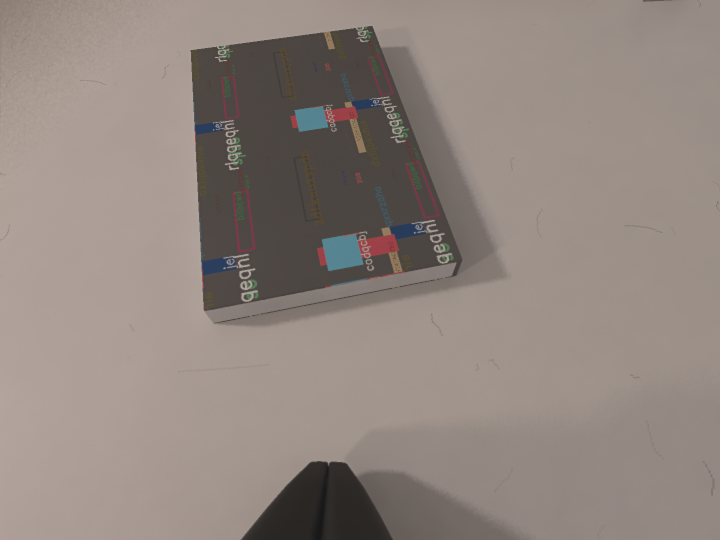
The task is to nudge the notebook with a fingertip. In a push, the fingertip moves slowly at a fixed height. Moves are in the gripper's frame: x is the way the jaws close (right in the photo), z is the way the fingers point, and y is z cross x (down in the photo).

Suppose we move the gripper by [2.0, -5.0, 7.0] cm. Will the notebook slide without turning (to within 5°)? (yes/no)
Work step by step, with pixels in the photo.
The push goes from [328, 467] to [393, 230].
In the photo, it goes mostly up.
The center of mass is at [306, 149].
The push's line passes right of the center of mass.
Pushing up, right of the center of mass, turns it counterclockwise.
Answer: no
